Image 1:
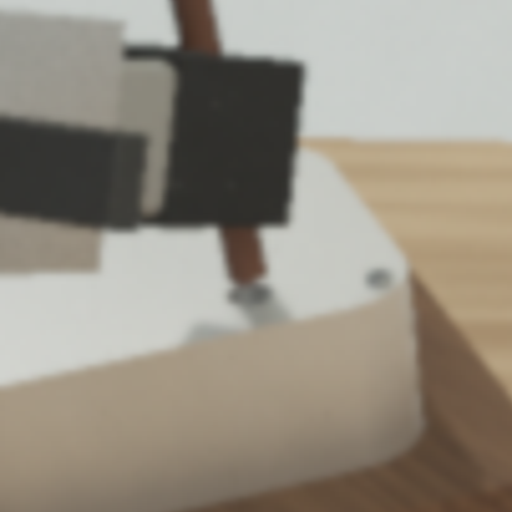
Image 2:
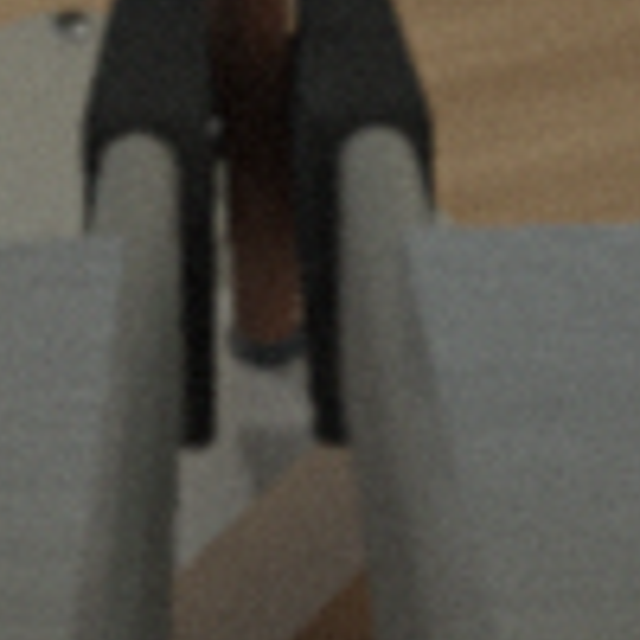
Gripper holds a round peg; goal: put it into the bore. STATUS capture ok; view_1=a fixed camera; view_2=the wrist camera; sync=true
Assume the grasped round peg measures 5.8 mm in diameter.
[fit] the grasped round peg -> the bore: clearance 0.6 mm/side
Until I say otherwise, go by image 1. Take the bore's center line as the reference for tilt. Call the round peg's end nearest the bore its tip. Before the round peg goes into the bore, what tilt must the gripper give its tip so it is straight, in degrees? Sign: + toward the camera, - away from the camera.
+2°
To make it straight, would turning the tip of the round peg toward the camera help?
Yes
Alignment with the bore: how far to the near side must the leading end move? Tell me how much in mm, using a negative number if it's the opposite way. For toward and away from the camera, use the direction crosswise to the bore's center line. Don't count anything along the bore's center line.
+0.1
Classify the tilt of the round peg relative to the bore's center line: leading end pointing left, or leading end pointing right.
Right
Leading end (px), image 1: (247, 274)
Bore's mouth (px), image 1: (249, 294)
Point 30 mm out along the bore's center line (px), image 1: (227, 94)
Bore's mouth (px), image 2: (265, 338)
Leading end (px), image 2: (265, 314)
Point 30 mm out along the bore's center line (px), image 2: (270, 71)
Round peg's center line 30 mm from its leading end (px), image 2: (251, 61)
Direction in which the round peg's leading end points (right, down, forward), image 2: [0.04, 0.73, 0.69]
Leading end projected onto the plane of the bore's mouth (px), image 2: (264, 337)
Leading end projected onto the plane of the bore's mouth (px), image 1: (250, 294)
